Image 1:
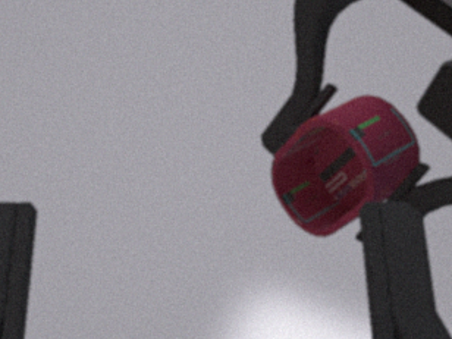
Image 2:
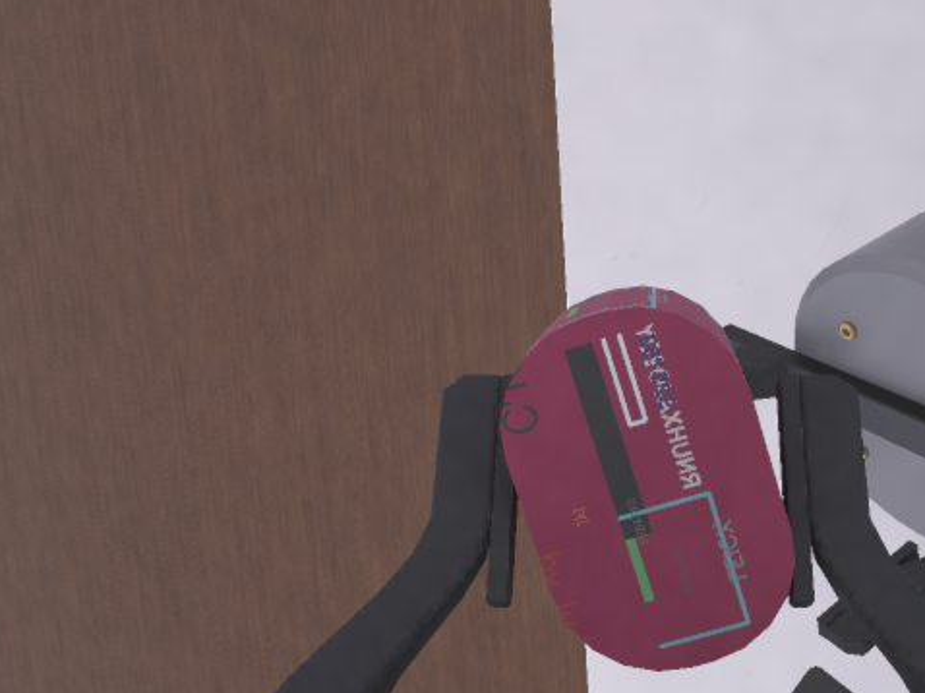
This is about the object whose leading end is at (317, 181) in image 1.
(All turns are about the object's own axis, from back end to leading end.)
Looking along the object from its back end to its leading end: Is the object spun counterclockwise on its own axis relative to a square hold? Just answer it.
yes
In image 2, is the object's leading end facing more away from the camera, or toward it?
away
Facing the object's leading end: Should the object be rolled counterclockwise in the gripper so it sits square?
yes
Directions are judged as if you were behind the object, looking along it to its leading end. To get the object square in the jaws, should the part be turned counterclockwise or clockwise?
clockwise
